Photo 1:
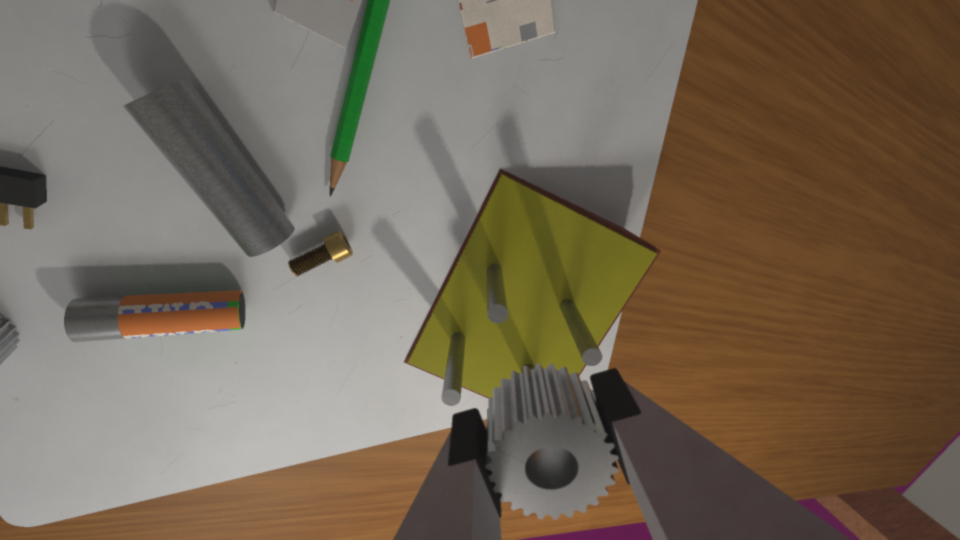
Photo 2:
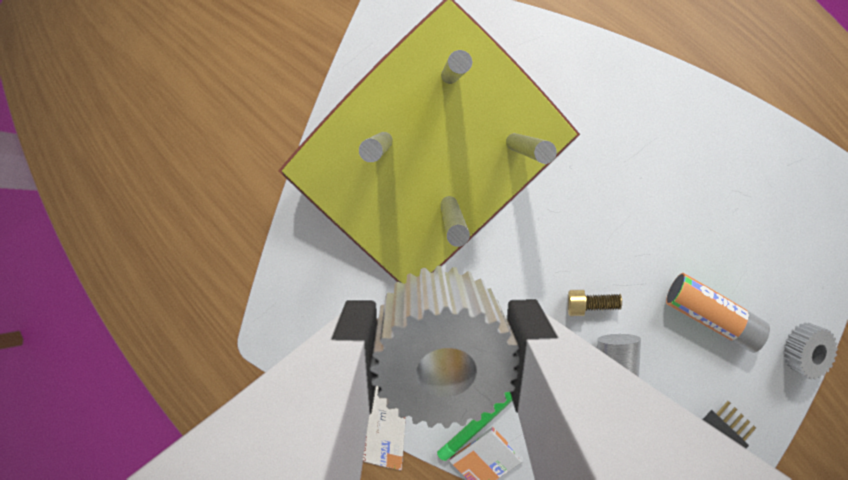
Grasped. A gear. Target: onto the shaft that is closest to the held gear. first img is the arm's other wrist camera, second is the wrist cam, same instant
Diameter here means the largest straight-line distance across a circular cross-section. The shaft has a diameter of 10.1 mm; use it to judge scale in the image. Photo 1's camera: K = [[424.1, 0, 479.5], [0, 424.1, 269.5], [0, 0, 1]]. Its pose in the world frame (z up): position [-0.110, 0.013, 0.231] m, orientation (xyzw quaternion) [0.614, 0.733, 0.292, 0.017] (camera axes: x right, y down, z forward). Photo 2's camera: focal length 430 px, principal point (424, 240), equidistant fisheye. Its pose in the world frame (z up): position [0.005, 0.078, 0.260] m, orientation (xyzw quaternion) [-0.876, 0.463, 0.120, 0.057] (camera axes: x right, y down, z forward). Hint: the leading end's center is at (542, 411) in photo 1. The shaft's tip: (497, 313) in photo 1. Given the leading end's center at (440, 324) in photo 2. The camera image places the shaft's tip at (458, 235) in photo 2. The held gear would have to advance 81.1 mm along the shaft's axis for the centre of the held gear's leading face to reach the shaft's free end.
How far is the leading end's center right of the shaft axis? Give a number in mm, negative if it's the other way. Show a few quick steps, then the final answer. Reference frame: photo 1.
Leading end at (542, 411), shaft at (497, 313)
Gap along the axis ≈ 81.1 mm
Pushed straight on, it lands at (519, 305)
Its miss has a component of 22.8 px right
Scale that way ≈ 2.07 px/mm
Offset = 22.8 / 2.07 = 11.0 mm
=> 11.0

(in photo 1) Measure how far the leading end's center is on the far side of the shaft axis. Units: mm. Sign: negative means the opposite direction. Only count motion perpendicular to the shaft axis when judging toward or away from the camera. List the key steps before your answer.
Photo 1: leading end at (542, 411), shaft at (497, 313)
Photo 2: leading end at (440, 324), shaft at (458, 235)
Let g be the gap along the axis, d the offset away from photo 1's camera, and s the offset to the right in photo 1
s ≈ 11.0 mm
In photo 1 it looks 30.3 mm out along the axis: 0.41 g + 0.91 d - 0.06 s = 30.3
In photo 2 it looks 21.1 mm out along the axis: 0.29 g - 0.86 d - 0.43 s = 21.1
Solving: g = 81.3 mm, d = -2.6 mm
=> -2.6
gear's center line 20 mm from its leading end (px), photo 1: (550, 460)
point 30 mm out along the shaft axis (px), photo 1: (500, 343)
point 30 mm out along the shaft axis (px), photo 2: (464, 258)
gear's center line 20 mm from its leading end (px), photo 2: (445, 366)
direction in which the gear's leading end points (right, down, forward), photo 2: [-0.03, -0.30, 0.95]
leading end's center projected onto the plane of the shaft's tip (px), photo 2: (432, 237)

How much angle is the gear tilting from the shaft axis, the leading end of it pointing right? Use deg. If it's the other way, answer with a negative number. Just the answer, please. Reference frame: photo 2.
-1
